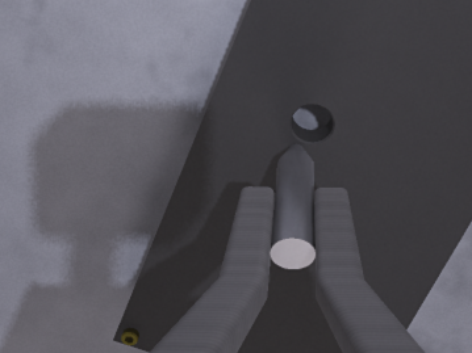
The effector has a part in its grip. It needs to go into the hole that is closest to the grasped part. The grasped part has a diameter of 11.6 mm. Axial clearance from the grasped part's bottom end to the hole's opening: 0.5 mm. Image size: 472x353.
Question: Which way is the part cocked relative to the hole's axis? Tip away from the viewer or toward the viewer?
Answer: Toward
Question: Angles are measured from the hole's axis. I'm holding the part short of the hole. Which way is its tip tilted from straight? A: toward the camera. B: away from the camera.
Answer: A
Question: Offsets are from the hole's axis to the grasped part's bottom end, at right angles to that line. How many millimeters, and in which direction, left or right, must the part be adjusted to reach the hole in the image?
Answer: 5 mm, right
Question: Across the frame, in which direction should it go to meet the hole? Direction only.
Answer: right
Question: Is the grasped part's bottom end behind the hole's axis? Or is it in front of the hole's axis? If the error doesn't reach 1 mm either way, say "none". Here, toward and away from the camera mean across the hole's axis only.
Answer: Behind
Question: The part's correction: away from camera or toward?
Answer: Toward the camera.
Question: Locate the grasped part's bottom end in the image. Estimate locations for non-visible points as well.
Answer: (296, 149)
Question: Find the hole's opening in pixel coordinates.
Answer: (312, 124)
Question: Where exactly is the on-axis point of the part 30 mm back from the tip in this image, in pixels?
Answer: (293, 233)
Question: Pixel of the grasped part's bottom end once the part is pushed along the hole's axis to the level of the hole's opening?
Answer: (296, 148)
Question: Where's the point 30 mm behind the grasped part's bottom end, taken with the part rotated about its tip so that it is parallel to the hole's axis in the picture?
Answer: (293, 218)
